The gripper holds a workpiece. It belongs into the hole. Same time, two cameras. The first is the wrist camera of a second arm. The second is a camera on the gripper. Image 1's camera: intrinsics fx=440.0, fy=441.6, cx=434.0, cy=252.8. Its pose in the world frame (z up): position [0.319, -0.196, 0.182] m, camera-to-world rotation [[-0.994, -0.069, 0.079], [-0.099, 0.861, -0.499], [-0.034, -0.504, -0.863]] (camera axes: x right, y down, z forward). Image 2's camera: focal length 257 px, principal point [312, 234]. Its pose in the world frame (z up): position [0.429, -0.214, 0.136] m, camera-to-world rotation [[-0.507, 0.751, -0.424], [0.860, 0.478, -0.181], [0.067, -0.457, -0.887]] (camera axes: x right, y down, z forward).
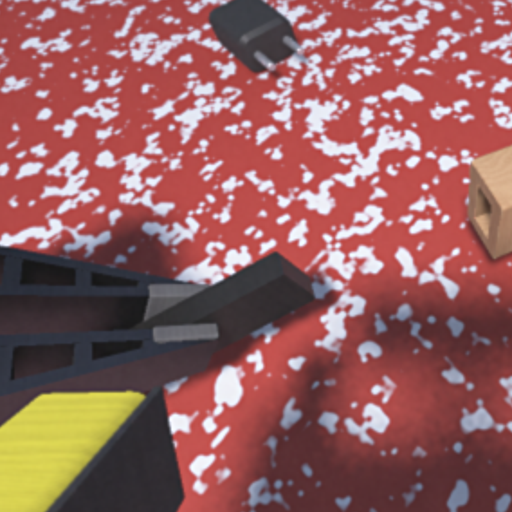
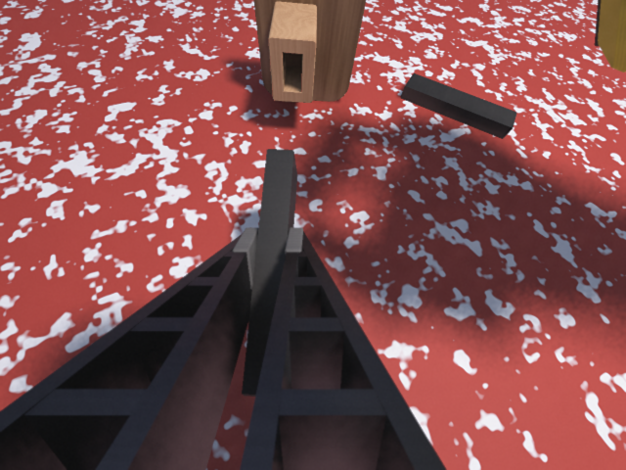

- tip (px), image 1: [297, 275]
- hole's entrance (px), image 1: [482, 212]
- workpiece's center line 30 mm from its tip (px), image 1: [215, 319]
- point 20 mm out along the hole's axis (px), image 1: [430, 232]
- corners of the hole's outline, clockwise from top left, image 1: [477, 184], [491, 205], [487, 237], [475, 217]
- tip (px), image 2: [283, 161]
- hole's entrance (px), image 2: [292, 73]
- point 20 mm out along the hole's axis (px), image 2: [290, 98]
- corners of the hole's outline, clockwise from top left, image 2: [282, 52], [302, 54], [301, 92], [283, 91]
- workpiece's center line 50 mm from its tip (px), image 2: [272, 295]
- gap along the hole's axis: 65.3 mm
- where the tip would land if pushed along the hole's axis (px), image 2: [292, 63]
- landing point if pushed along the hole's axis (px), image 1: [483, 203]
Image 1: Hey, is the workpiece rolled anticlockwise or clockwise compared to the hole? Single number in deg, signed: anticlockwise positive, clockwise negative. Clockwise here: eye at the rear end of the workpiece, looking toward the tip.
+4
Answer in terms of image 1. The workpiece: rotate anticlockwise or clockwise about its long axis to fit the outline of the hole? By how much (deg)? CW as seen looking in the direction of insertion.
clockwise, 4 deg
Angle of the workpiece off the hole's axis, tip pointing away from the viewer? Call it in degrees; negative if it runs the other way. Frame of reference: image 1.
-13
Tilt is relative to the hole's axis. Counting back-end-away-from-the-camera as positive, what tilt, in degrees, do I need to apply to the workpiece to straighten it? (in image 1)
-13 degrees
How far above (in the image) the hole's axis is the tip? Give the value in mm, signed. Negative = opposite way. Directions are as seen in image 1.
+2.8
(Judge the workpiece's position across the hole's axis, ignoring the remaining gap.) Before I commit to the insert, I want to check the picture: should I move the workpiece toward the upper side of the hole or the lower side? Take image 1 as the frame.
Move it toward the lower side in the picture.
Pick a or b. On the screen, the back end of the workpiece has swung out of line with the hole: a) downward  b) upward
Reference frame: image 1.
a
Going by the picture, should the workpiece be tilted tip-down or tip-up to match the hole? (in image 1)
tip-down
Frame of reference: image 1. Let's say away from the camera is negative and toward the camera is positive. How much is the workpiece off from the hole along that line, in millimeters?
+4.5 mm
